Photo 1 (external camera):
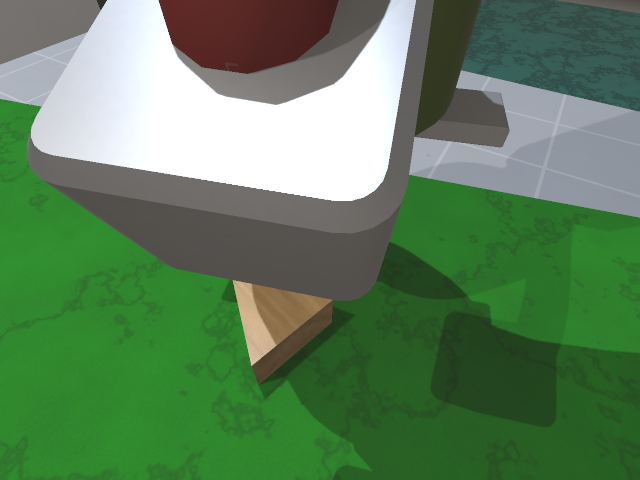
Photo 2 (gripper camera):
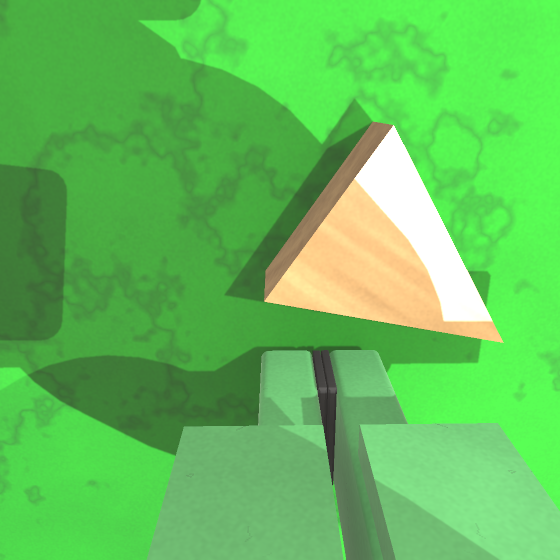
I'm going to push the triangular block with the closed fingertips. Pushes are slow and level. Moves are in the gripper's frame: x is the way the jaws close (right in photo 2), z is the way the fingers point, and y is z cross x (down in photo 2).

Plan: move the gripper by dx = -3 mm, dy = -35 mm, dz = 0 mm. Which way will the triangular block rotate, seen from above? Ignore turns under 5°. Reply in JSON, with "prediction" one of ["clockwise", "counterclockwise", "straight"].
{"prediction": "clockwise"}
